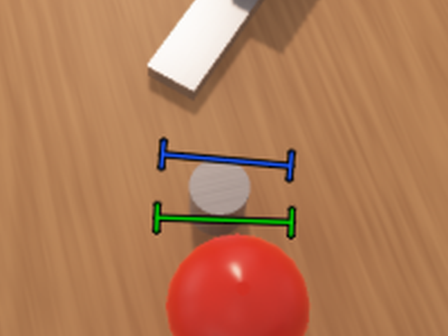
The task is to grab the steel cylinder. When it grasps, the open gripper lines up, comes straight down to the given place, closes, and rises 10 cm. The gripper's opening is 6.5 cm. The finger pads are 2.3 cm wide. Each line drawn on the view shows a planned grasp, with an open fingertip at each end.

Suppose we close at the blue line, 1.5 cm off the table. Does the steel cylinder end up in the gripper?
No.
